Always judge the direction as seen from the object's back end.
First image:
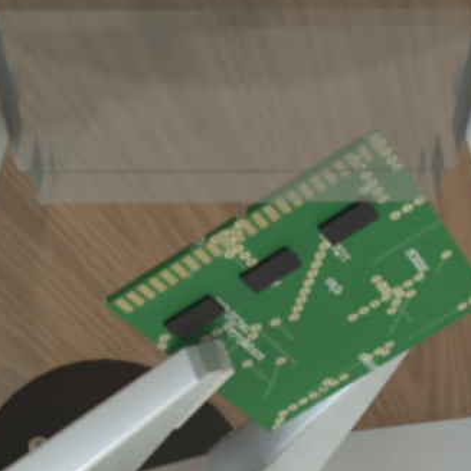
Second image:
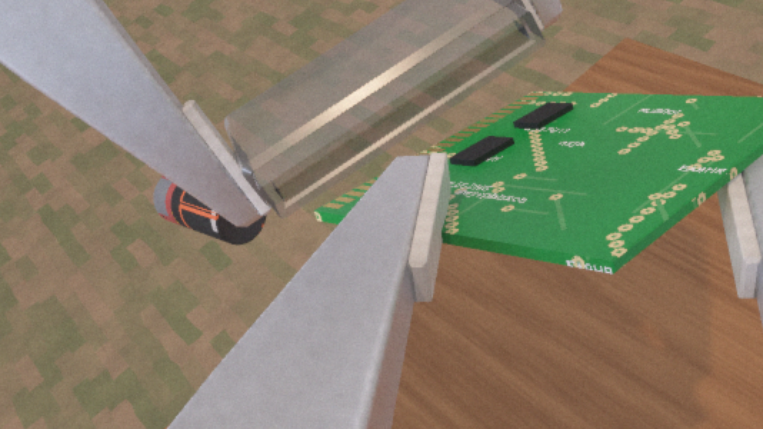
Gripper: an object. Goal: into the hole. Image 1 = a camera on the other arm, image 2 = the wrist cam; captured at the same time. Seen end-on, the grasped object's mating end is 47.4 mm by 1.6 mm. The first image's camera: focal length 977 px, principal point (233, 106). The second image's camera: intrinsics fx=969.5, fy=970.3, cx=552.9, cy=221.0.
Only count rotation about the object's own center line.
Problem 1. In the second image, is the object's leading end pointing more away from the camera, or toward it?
Away
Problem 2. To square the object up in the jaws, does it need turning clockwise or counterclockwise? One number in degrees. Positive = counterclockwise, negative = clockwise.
-17
